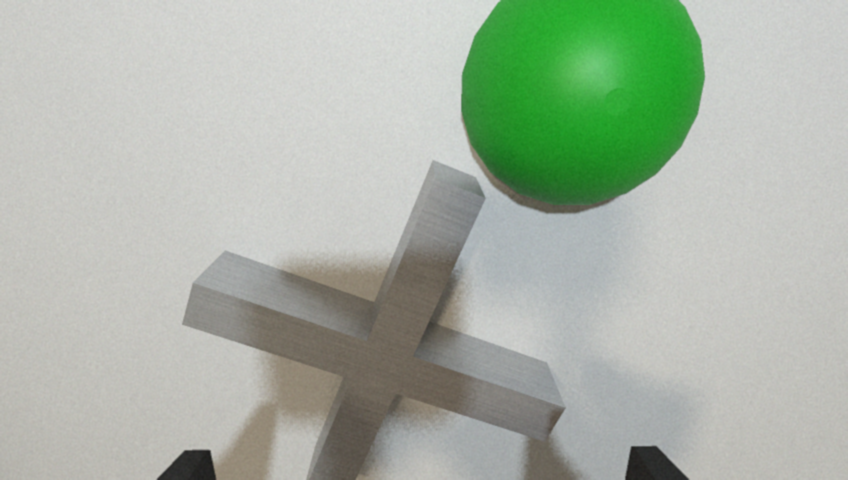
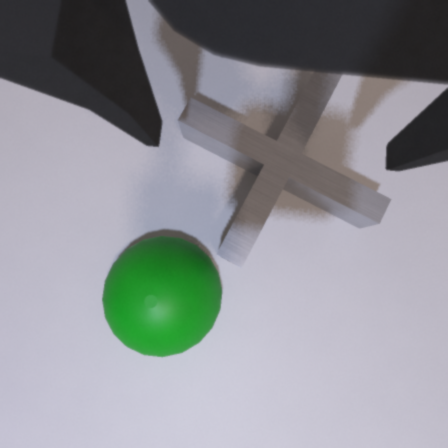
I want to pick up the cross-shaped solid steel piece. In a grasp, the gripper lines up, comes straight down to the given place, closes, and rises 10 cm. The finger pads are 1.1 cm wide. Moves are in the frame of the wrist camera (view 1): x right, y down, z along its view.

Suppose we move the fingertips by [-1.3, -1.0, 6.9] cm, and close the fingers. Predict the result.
It's held firmly, and lifts cleanly.

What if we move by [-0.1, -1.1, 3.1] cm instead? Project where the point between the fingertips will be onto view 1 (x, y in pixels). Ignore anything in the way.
[418, 372]

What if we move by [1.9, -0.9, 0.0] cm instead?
[510, 422]

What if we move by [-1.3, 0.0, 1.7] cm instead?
[371, 432]

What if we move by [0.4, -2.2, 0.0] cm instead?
[441, 358]
